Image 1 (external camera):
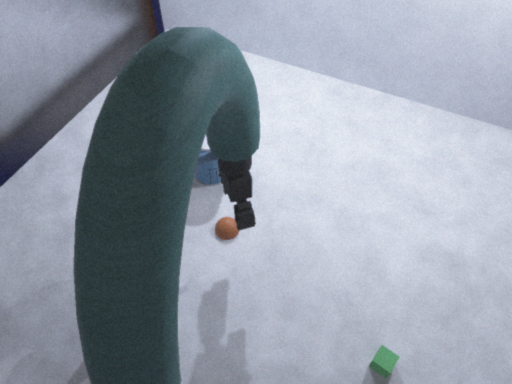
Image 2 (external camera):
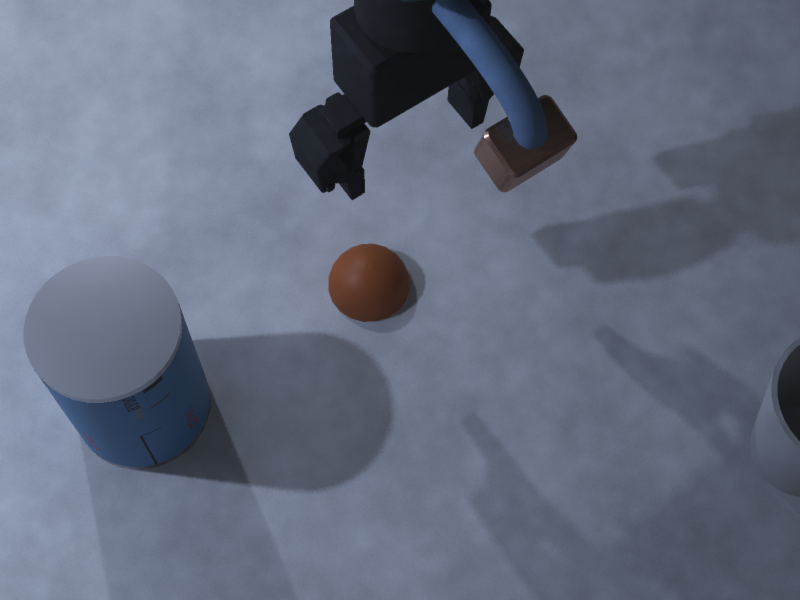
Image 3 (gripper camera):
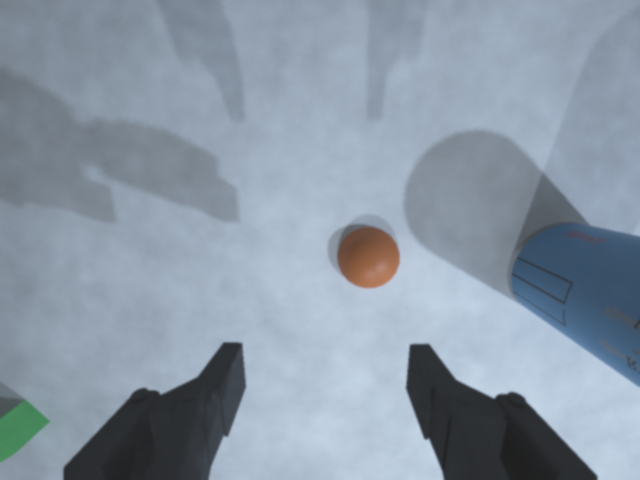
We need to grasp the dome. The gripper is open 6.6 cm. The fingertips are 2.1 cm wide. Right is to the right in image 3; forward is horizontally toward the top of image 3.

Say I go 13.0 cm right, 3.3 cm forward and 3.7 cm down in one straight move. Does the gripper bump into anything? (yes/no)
yes
